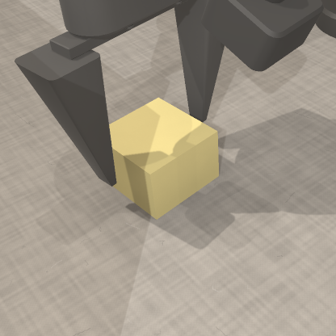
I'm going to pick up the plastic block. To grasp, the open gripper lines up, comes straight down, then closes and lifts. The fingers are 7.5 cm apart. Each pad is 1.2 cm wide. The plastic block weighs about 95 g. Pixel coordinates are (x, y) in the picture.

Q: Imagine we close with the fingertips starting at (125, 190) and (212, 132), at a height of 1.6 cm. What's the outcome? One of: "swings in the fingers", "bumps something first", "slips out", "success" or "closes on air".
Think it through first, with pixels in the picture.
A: Way in: clear.
The fingers overlap it by 2.0 cm from their tips.
Width at the pads: 5.3 cm
Once gripped, the pads press on it head-on.
Weight: about 95 g
Center of mass: (157, 155), 0.8 cm horizontally from the middle of where it's gripped
The pads can hold that.
Answer: success
